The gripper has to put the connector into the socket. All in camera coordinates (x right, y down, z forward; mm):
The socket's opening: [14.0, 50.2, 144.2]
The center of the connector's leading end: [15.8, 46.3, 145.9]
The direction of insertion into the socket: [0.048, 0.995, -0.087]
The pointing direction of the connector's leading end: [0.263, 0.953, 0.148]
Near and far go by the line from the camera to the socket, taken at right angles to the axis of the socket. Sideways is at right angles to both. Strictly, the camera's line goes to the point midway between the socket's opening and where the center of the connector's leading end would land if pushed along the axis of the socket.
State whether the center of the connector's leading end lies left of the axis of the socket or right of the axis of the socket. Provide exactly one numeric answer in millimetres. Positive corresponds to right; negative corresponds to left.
1.9

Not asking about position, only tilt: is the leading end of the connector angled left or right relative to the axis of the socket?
Right

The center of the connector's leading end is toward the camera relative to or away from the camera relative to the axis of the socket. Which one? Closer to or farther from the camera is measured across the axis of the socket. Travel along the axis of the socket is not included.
Away

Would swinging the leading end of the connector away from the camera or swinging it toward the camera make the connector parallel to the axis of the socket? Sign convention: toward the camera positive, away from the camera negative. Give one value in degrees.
15
